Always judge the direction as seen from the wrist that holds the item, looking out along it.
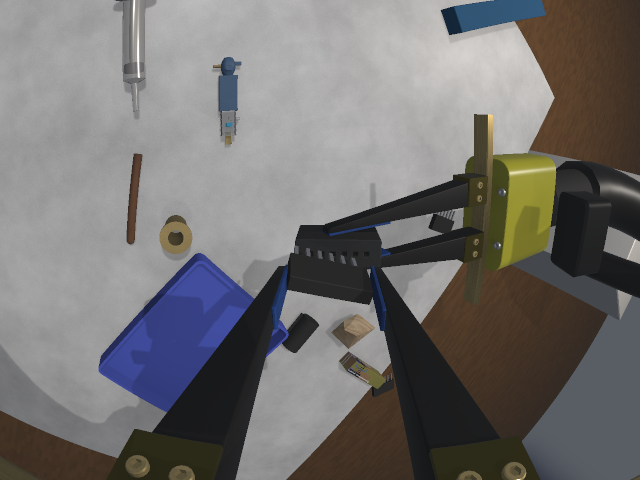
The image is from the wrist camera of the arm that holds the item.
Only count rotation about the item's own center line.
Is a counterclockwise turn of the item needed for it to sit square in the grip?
Yes
